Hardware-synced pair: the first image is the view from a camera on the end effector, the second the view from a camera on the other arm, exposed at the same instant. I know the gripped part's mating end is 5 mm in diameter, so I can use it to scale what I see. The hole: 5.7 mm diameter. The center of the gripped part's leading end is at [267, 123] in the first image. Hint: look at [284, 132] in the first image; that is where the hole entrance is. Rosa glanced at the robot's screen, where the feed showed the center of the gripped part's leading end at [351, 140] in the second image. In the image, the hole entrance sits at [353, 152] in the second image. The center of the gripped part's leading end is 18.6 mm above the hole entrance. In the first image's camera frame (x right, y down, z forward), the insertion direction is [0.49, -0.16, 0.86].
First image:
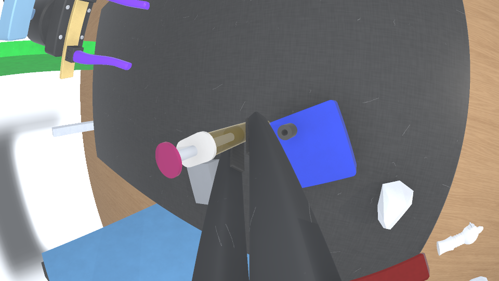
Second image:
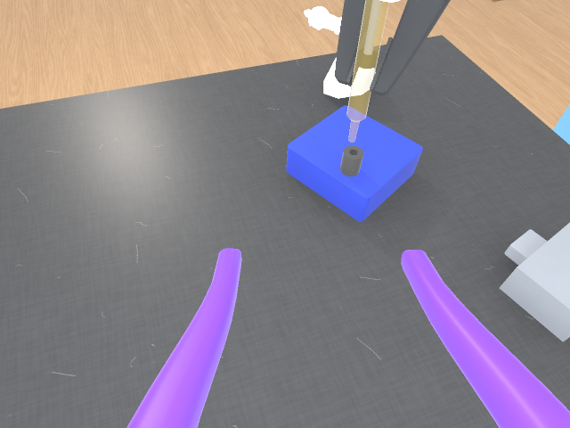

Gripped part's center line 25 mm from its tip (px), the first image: [254, 128]
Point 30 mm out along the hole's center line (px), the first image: [269, 138]
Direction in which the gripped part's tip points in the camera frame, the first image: [0.43, -0.20, 0.88]
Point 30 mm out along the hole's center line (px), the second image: [362, 114]
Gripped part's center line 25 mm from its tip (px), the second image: [358, 103]
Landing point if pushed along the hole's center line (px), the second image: [346, 163]
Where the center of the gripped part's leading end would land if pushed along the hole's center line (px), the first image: [277, 121]

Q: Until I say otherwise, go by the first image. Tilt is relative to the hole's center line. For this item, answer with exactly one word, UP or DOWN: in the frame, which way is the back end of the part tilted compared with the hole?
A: DOWN

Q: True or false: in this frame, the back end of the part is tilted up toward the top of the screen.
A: False

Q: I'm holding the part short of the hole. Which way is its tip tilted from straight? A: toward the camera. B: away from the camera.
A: B

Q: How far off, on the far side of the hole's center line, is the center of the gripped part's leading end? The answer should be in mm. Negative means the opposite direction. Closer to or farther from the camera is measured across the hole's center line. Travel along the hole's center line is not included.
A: 3.6

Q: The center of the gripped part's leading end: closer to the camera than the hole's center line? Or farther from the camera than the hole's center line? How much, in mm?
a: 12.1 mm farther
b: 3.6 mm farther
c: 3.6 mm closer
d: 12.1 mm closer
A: b
